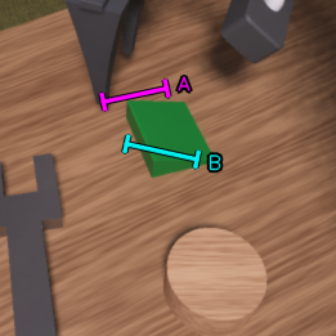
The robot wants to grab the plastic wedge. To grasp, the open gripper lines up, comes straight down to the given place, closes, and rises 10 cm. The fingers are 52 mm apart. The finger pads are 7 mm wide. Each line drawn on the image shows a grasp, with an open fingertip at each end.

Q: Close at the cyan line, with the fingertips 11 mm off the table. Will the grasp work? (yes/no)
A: no
